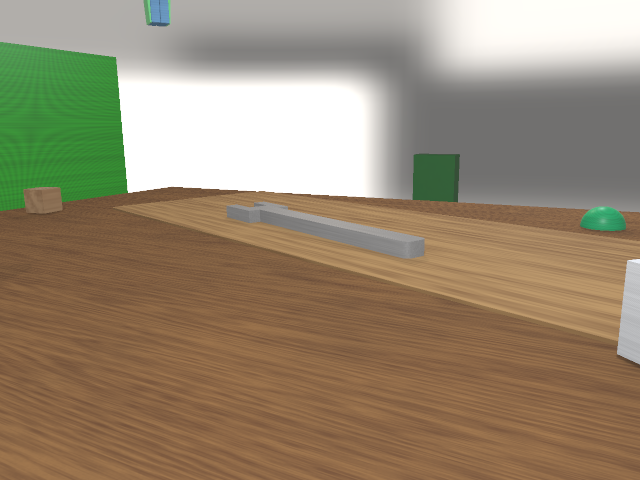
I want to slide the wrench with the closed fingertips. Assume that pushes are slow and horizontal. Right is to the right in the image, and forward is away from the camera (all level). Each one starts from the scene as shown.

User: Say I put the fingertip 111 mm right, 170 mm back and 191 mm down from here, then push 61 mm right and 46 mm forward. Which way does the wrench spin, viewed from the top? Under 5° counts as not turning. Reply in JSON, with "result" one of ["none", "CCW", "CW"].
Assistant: {"result": "CW"}

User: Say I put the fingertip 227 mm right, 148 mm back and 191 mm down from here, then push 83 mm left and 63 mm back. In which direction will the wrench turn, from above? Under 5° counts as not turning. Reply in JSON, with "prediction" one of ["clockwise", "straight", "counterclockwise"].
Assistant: {"prediction": "clockwise"}
